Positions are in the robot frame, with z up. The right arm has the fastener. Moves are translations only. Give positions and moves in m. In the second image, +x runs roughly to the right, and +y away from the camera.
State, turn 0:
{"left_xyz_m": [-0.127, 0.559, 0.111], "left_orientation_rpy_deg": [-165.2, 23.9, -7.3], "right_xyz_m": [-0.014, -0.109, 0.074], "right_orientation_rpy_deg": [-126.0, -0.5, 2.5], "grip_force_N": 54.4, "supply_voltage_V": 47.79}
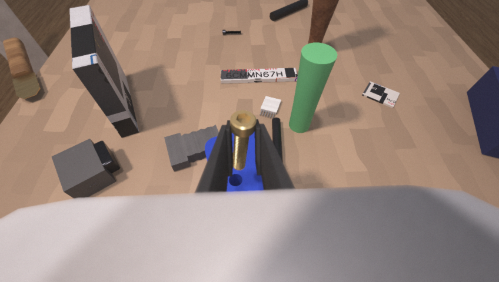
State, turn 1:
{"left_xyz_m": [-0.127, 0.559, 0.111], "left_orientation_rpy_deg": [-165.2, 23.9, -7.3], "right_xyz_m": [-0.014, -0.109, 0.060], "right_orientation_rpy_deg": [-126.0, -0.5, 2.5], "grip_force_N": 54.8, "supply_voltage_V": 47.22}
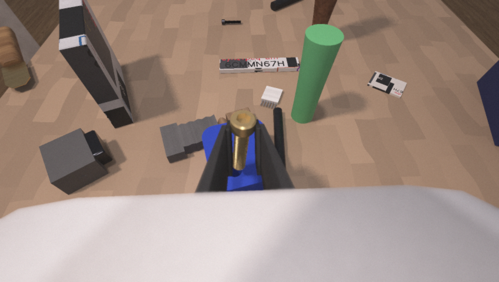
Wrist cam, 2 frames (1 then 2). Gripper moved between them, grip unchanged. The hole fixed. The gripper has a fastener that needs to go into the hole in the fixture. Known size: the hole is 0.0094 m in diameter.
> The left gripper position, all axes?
[-0.127, 0.559, 0.111]
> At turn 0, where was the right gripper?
[-0.014, -0.109, 0.074]
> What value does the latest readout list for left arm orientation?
[-165.2, 23.9, -7.3]
